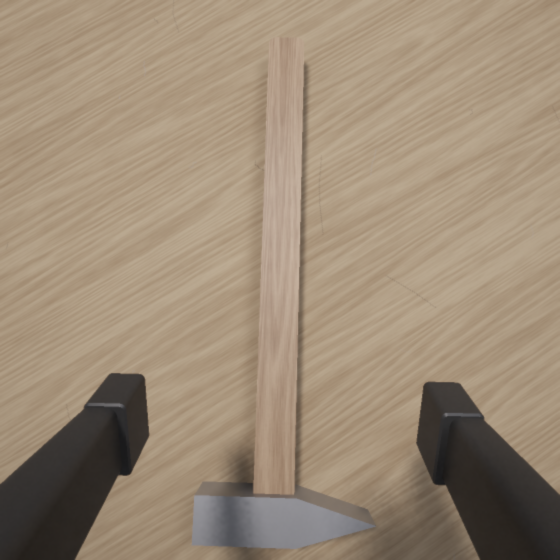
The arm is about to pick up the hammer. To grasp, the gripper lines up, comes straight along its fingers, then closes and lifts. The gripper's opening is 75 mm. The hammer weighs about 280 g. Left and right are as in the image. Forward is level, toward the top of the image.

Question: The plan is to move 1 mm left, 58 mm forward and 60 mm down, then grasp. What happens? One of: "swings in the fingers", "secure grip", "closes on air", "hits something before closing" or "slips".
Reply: closes on air

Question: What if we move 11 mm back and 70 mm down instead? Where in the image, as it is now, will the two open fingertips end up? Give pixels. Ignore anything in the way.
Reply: (196, 411) and (371, 416)

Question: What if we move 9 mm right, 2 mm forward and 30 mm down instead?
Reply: (199, 389) and (418, 395)

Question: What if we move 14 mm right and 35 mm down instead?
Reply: (216, 393) and (428, 399)

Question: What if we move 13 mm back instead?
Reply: (145, 455) and (421, 463)

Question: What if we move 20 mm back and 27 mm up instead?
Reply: (105, 522) and (462, 534)

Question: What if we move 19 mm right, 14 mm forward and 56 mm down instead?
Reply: (236, 353) and (422, 358)

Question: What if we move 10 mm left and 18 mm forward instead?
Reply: (114, 340) and (379, 347)

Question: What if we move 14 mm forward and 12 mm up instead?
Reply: (136, 356) and (430, 363)
